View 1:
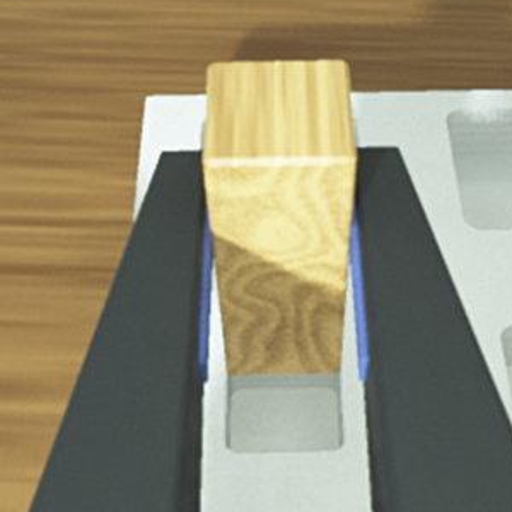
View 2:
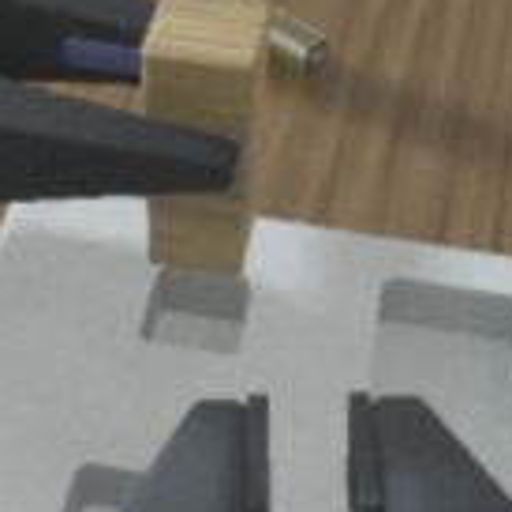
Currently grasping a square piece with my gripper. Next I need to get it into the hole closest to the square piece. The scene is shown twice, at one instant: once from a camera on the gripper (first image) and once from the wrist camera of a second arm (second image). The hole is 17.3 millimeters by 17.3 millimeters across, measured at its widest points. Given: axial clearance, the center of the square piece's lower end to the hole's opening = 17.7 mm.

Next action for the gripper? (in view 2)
Move the square piece 0.8 mm left. Then guide it straight in.
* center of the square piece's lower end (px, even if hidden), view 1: [282, 327]
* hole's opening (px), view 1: [283, 397]
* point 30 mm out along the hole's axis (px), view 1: [281, 279]
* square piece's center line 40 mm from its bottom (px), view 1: [278, 116]
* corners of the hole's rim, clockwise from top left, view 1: [227, 348], [338, 346], [344, 449], [224, 451]
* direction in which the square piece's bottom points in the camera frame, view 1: [0.02, 0.63, 0.77]
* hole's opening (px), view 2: [197, 308]
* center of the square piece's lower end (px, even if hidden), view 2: [203, 238]
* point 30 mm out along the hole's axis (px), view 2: [199, 182]
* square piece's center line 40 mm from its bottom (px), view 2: [208, 32]
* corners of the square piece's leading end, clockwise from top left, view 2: [169, 201], [253, 214], [238, 277], [150, 263]
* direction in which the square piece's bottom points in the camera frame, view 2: [-0.07, 0.65, 0.76]
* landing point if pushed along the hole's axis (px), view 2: [201, 309]
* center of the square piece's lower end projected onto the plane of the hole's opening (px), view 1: [283, 392]
